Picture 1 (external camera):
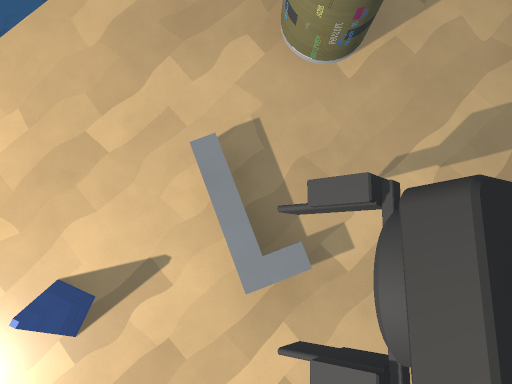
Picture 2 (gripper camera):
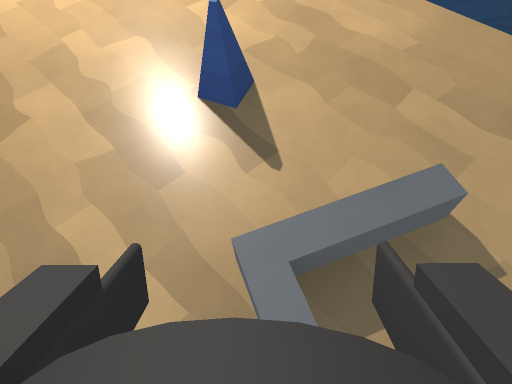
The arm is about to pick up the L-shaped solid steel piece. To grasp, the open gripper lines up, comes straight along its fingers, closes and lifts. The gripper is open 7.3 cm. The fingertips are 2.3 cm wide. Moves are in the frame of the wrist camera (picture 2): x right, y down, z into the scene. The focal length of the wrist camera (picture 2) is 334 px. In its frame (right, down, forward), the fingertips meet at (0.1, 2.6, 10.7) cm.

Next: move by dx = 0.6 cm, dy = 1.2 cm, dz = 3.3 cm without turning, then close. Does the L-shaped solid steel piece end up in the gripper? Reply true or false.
true

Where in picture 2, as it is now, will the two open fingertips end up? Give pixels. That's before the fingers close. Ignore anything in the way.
(185, 282) and (360, 282)

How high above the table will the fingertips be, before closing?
1.6 cm

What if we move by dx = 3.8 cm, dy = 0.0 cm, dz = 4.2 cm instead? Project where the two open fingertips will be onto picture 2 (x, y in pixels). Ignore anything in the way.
(260, 251) and (425, 250)

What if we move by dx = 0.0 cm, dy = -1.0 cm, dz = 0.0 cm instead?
(145, 244) and (373, 242)

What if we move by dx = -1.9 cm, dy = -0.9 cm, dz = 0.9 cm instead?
(100, 241) and (308, 240)

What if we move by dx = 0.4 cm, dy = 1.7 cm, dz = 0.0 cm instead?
(158, 325) and (386, 325)

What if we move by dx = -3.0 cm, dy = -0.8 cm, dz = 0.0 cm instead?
(53, 249) and (278, 248)

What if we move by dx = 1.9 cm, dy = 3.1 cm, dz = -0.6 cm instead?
(203, 380) and (446, 381)

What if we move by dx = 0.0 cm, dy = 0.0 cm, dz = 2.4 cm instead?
(166, 259) and (351, 258)
